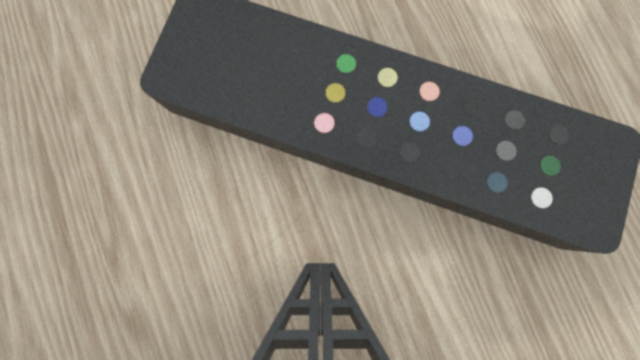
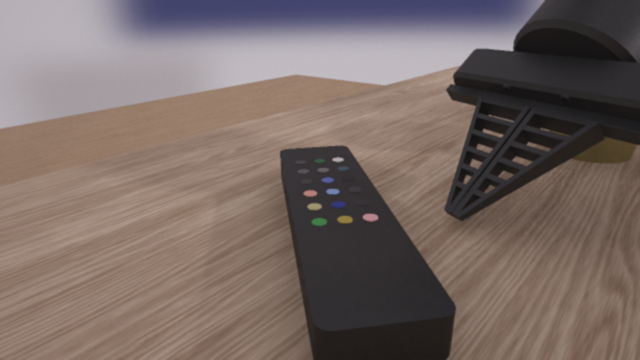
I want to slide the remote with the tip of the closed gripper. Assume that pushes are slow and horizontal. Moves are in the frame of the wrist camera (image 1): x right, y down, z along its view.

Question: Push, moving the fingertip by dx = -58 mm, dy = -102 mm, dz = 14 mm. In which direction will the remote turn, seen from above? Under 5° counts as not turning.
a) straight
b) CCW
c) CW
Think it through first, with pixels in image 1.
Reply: The push goes from [320, 266] to [179, 11].
In image 1, it goes mostly up.
The center of mass is at [382, 119].
The push's line passes left of the center of mass.
Pushing up, left of the center of mass, turns it clockwise.
Answer: c
